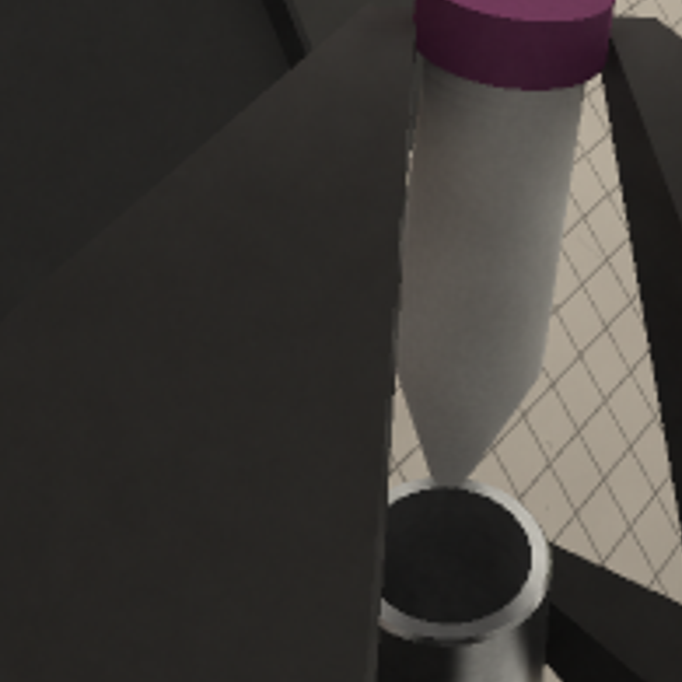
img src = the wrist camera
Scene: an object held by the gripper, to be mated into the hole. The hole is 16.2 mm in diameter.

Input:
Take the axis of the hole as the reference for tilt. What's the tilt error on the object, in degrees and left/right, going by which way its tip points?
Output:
4.3° left
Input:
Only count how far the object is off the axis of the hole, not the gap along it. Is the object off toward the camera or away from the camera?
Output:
away from the camera
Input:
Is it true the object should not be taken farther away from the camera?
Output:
Yes
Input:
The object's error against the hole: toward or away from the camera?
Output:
Away
